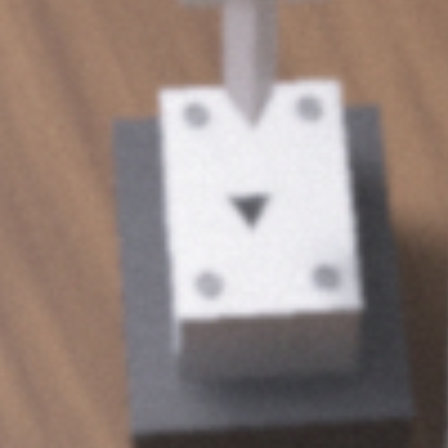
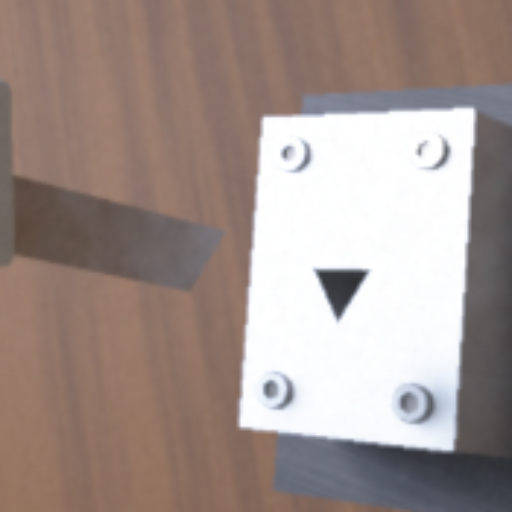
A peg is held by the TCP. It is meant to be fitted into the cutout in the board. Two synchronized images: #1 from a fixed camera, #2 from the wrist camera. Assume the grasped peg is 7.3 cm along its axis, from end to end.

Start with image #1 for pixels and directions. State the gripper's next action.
It's lined up and straight, so push it straight in.
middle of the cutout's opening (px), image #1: [250, 206]
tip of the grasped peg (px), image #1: [251, 107]
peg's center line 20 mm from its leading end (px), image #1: [251, 46]
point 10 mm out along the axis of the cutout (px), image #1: [250, 179]
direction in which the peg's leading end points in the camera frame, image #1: [0.05, 0.55, 0.83]
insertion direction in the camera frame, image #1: [0.05, 0.55, 0.83]
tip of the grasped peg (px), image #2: [193, 250]
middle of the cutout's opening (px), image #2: [340, 286]
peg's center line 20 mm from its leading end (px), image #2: [93, 226]
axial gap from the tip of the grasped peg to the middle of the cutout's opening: 35.3 mm
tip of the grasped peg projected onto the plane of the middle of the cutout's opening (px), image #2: [340, 286]
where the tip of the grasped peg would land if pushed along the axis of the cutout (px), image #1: [250, 206]
